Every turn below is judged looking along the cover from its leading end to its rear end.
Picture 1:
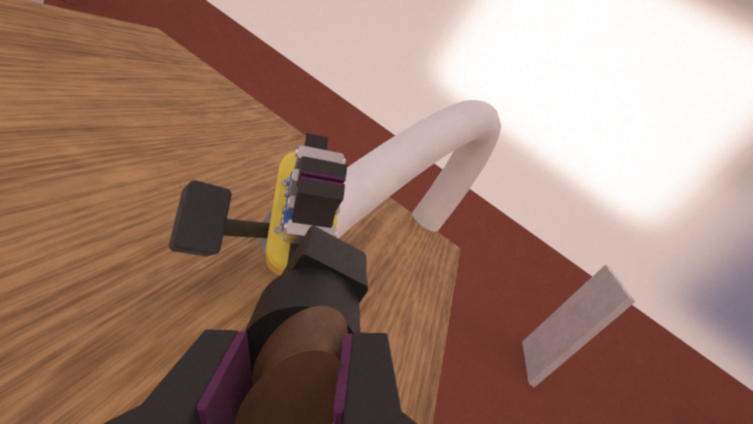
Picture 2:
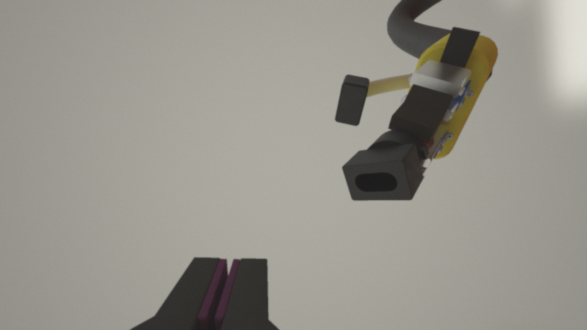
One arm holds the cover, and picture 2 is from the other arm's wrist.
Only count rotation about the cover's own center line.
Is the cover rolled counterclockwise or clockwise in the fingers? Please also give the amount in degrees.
Counterclockwise, 31°

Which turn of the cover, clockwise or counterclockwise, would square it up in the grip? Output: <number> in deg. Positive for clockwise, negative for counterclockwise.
31
